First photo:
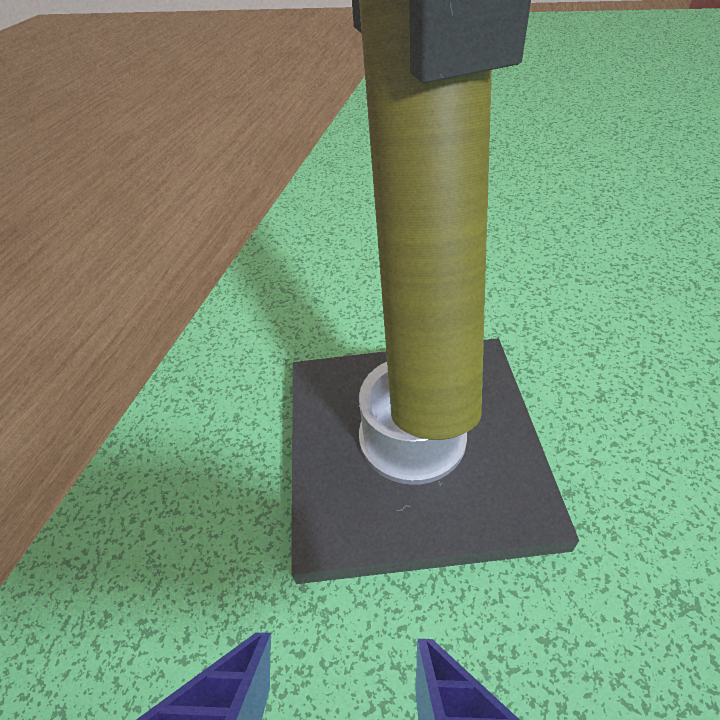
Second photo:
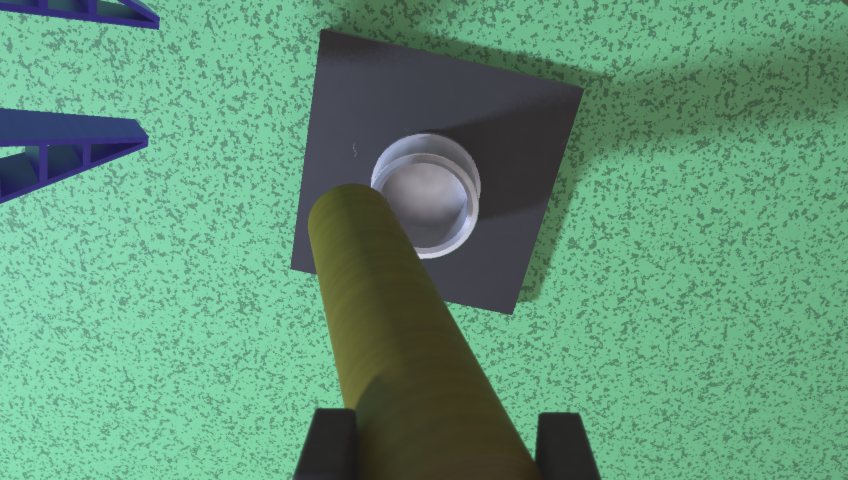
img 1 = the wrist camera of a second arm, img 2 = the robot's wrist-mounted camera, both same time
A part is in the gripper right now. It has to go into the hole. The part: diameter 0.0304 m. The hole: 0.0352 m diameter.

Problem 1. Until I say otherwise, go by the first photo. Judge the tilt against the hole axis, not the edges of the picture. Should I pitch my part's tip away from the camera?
Yes.

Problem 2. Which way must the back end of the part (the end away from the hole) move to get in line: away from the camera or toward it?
Toward it

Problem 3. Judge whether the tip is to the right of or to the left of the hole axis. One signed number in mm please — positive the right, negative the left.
8.7

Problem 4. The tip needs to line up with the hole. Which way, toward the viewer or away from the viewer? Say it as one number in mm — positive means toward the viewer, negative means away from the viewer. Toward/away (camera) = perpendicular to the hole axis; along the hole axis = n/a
-23.6

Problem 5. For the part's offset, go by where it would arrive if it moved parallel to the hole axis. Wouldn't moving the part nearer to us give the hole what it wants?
No

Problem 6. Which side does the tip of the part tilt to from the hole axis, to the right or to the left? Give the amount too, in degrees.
3° right
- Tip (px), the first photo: [435, 415]
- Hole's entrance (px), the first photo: [412, 395]
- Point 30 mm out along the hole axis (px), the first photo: [412, 343]
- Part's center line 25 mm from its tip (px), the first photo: [434, 351]
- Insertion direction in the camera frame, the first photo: [0.08, 0.68, 0.73]
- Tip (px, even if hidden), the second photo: [350, 221]
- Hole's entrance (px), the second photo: [422, 208]
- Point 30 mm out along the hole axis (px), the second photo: [419, 237]
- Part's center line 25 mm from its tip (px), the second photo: [362, 253]
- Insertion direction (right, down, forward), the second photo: [0.04, -0.38, 0.92]
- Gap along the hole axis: 18.9 mm
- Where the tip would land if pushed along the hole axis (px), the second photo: [358, 204]
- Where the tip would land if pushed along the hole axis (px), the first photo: [433, 446]

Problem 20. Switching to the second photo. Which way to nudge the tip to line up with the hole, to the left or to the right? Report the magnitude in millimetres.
24.4 mm right

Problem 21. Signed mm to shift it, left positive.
-24.4 mm
